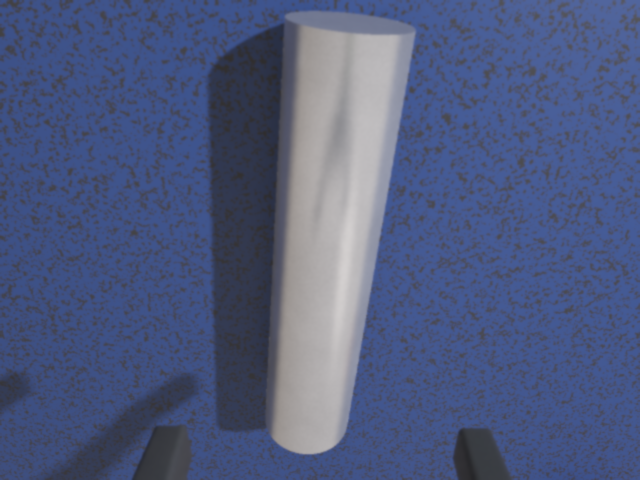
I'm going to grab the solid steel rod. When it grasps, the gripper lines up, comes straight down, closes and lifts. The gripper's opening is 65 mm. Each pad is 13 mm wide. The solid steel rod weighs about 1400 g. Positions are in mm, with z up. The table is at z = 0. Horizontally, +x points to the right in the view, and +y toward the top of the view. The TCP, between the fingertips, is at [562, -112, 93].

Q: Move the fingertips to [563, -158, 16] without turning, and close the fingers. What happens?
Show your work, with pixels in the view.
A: Open fingertips: [249, 356] and [404, 357]
Their height above the table: 16 mm
Way in: clear.
The fingers overlap it by 21 mm from their tips.
Width at the pads: 37 mm
Once gripped, the pads press on it head-on.
Weight: about 1400 g
Center of mass: [323, 265], 48 mm horizontally from the middle of where it's gripped
That's more twist than the pads can resist.
Answer: It swings in the fingers, since they grip too far from its center of mass.

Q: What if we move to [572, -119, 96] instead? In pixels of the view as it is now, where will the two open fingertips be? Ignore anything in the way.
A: [234, 472] and [498, 474]

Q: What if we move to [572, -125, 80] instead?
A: [244, 433] and [477, 435]
